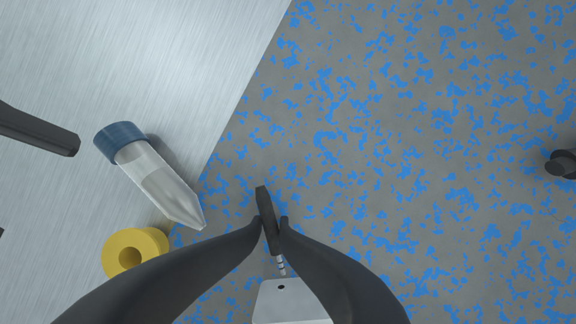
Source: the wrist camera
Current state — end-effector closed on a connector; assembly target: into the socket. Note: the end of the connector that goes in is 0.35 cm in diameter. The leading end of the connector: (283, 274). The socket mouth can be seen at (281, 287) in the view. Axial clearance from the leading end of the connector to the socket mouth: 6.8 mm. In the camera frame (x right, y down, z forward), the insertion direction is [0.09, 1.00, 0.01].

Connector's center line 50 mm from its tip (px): (262, 194)
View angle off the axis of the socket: 59°
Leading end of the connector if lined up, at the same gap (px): (280, 275)
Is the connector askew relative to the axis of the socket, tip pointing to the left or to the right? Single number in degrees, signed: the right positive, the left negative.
10
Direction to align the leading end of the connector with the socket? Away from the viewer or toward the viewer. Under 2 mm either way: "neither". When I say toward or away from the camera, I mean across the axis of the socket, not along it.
neither
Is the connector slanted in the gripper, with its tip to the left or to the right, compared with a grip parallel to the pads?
Right
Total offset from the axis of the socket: 2.3 mm
